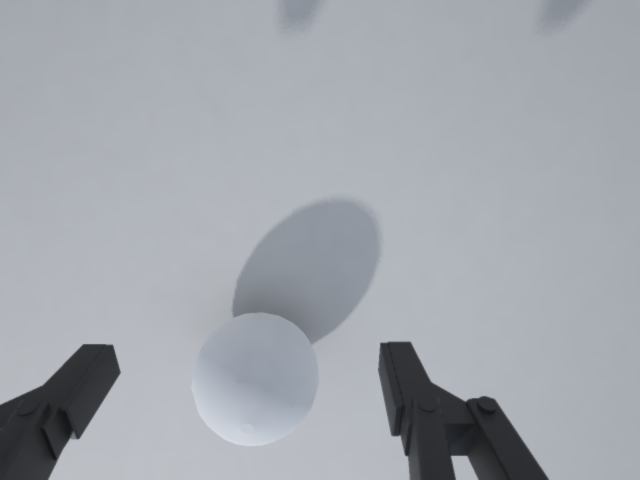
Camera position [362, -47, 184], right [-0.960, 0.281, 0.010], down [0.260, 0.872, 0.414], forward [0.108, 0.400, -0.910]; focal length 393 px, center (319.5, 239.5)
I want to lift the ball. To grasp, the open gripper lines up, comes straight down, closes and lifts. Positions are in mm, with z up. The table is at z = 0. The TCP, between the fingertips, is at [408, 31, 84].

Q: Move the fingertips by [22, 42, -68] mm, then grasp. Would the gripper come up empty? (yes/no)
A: no

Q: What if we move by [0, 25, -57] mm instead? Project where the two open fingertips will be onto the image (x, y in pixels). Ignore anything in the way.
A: [197, 316] and [373, 314]

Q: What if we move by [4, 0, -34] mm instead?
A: [147, 302] and [356, 301]

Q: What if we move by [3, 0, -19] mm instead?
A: [133, 324] and [362, 322]

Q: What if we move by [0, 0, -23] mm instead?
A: [146, 315] and [369, 313]

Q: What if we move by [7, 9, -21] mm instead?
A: [137, 342] and [358, 340]

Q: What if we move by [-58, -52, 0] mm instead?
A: [223, 152] and [554, 150]

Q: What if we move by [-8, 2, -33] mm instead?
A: [176, 300] and [387, 298]

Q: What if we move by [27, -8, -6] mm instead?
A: [41, 344] and [292, 342]
